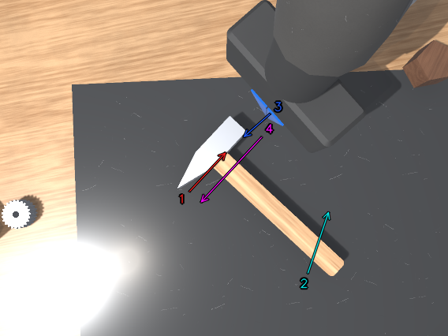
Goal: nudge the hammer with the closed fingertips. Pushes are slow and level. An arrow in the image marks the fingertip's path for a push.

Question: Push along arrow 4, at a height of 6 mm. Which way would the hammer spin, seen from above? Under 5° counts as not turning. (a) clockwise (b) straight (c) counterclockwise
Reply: a
